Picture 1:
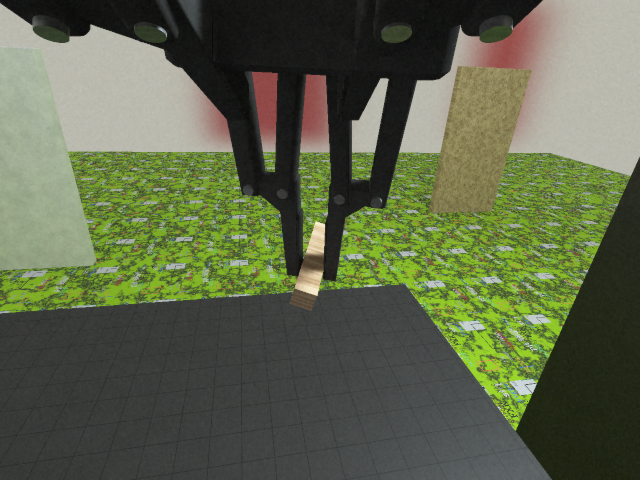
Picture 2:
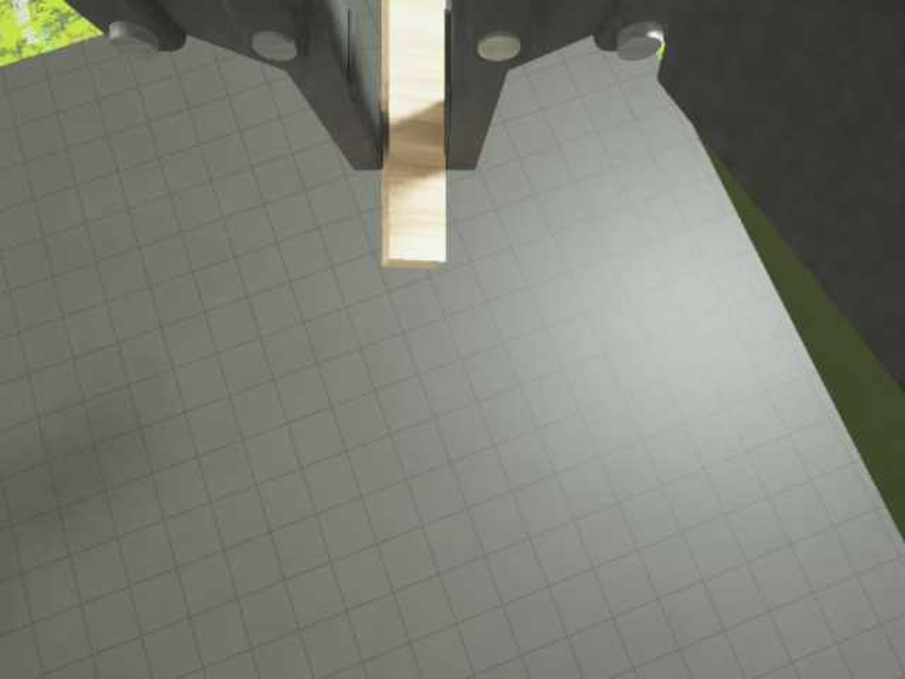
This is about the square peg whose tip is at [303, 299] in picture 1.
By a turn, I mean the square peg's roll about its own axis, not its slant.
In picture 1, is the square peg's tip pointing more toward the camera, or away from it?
Toward

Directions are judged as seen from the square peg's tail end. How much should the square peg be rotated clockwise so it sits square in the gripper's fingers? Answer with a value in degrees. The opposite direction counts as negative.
15

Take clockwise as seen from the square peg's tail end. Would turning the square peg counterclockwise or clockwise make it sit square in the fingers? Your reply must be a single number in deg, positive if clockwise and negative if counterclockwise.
15

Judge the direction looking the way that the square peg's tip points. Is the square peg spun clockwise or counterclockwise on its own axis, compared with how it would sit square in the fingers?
Counterclockwise

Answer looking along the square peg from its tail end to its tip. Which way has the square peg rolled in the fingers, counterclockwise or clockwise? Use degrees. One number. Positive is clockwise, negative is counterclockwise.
-15
